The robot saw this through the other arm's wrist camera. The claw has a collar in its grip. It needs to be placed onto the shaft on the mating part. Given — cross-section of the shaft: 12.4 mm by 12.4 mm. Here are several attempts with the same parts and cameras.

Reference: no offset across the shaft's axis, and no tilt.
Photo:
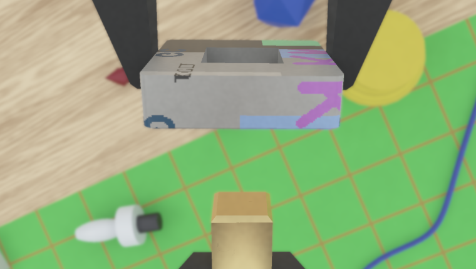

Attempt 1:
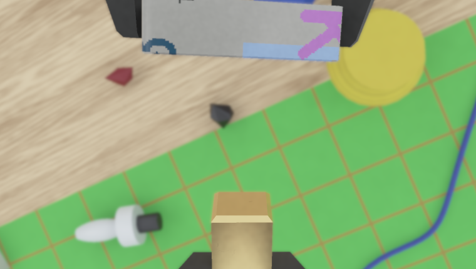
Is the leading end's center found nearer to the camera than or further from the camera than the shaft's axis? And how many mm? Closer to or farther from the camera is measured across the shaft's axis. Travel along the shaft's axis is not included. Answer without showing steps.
2.7 mm further
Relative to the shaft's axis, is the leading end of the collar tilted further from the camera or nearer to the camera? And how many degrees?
11° nearer
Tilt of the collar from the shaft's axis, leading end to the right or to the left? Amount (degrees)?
2° left

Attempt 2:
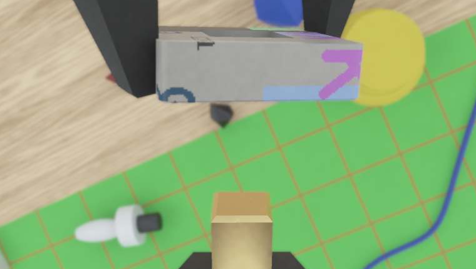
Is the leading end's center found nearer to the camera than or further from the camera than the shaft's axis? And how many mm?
2.7 mm nearer
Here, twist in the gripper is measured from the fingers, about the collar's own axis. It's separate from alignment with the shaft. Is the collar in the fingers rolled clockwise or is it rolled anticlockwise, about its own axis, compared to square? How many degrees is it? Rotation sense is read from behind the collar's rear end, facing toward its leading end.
25° clockwise
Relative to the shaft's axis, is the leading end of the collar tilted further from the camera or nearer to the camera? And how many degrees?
5° nearer
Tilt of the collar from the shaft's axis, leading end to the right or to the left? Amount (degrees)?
2° left
